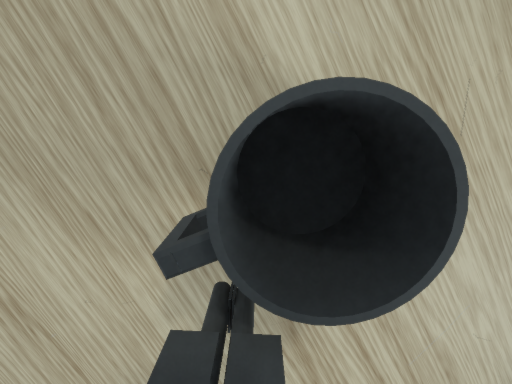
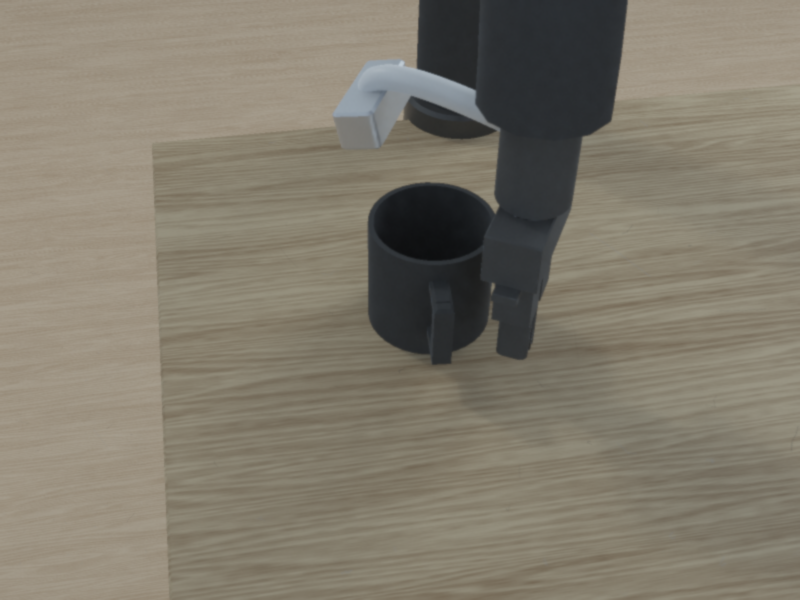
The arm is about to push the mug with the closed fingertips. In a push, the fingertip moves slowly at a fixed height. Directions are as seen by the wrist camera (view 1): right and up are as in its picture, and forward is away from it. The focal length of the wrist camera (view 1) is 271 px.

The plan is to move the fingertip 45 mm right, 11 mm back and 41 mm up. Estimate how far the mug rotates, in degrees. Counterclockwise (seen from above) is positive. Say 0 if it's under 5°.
35

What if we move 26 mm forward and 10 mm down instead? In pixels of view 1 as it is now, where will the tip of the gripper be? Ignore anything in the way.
[237, 296]

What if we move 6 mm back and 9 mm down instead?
[233, 318]
